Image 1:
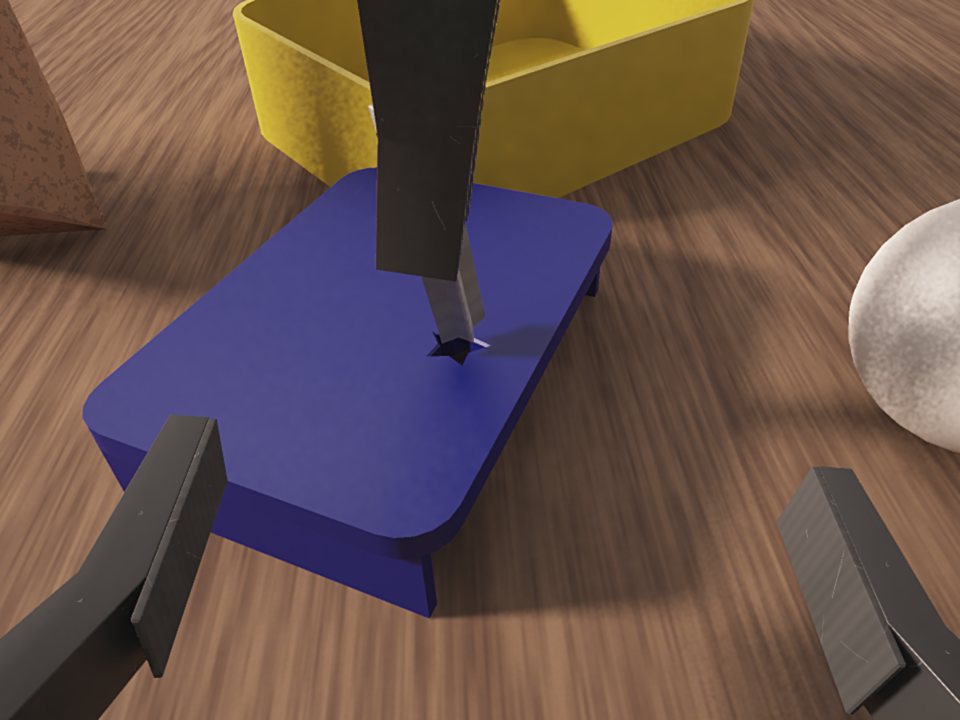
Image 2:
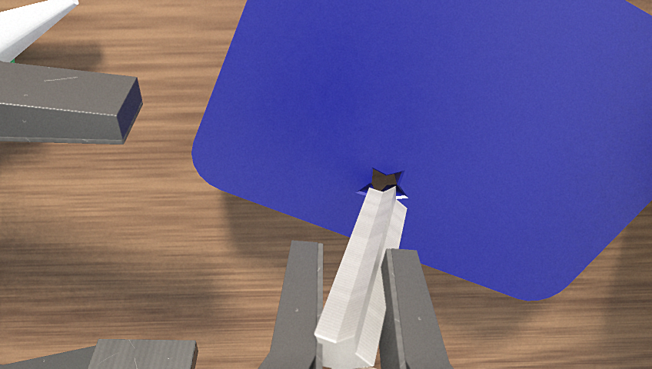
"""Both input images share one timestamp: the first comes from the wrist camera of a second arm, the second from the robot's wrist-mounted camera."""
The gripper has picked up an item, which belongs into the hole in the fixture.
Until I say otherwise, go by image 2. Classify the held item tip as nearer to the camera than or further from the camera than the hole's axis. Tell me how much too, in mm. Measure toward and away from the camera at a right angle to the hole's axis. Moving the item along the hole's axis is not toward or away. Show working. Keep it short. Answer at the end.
Image 2: tip at (384, 202), hole at (383, 188)
Image 1: tip at (459, 325), hole at (456, 344)
Let g be the gap along the axis, d the offset away from image 2's camera, and s the offset to the right in image 2
s ≈ -0.4 mm
In image 2 it looks 3.3 mm out along the axis: 0.56 g + 0.83 d = 3.3
In image 1 it looks 3.5 mm out along the axis: 0.76 g + 0.12 d + 0.63 s = 3.5
Solving: g = 4.8 mm, d = 0.7 mm
=> 0.7 mm further

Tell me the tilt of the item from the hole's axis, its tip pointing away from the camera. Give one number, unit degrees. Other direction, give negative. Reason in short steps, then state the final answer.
Tip at (384, 202)
30 mm back along its center line: (361, 280)
If it were straight, that would be at (404, 299)
The difference has a component of 20.9 px nearer to the camera
At about 4.12 px/mm, that's 20.9 / 4.12 = 5.1 mm
Its tail end leans asin(5.1 / 30) = 10° that way, so its tip points further from the camera
=> 10

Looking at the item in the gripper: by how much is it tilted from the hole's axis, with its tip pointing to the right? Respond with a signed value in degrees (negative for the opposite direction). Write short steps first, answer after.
Tip at (384, 202)
30 mm back along its center line: (361, 280)
If it were straight, that would be at (404, 299)
The difference has a component of 37.5 px to the left
At about 5.67 px/mm, that's 37.5 / 5.67 = 6.6 mm
Its tail end leans asin(6.6 / 30) = 13° that way, so its tip points to the right
=> 13

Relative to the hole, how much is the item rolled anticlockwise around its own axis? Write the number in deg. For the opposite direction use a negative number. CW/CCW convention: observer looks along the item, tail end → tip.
19

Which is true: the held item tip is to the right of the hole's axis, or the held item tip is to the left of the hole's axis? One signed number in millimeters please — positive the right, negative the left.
-0.4
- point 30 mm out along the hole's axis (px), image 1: (447, 205)
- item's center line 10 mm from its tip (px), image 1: (450, 292)
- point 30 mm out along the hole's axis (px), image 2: (402, 277)
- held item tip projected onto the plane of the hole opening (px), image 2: (382, 191)
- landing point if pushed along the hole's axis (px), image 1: (461, 344)
